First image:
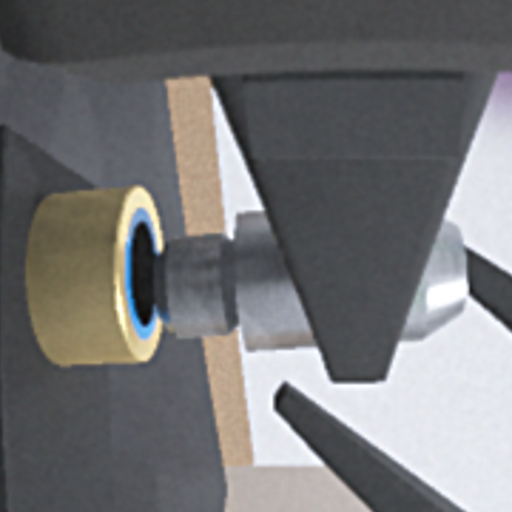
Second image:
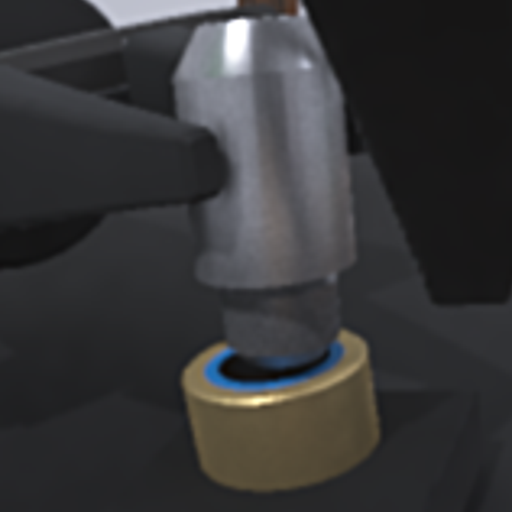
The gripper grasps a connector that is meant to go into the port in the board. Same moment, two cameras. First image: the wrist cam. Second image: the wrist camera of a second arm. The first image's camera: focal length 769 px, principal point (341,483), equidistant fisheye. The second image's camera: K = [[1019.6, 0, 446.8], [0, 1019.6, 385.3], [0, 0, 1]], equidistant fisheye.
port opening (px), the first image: (143,273)
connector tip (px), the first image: (161,289)
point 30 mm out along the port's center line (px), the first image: (324,267)
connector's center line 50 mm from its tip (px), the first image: (456,270)
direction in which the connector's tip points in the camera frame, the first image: [-1.00, 0.06, -0.01]
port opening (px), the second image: (274,360)
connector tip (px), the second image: (285,353)
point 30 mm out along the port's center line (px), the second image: (243,173)
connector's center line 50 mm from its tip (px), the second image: (253,22)
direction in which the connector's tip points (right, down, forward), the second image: [0.05, 0.93, 0.37]
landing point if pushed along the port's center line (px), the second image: (288,366)
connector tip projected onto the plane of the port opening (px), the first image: (149,290)
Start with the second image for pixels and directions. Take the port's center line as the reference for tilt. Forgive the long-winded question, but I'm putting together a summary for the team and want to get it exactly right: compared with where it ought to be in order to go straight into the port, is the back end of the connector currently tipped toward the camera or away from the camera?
Away
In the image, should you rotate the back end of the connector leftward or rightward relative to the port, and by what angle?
Leftward, 3°
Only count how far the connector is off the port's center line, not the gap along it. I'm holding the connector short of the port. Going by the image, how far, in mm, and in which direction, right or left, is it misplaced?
2.0 mm, right
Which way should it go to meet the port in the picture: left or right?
Left
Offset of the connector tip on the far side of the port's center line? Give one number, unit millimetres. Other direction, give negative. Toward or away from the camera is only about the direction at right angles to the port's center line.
-3.7
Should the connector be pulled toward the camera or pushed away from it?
pushed
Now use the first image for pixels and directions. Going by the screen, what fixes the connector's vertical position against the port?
Bring it higher
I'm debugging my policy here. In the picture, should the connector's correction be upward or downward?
Upward
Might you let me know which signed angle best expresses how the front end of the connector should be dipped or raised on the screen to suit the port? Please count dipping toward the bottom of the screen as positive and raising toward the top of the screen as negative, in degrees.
-3°
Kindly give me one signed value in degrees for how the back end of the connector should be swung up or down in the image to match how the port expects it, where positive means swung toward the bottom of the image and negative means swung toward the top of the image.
+3°
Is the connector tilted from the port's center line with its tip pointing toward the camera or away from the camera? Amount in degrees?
toward, 2 deg
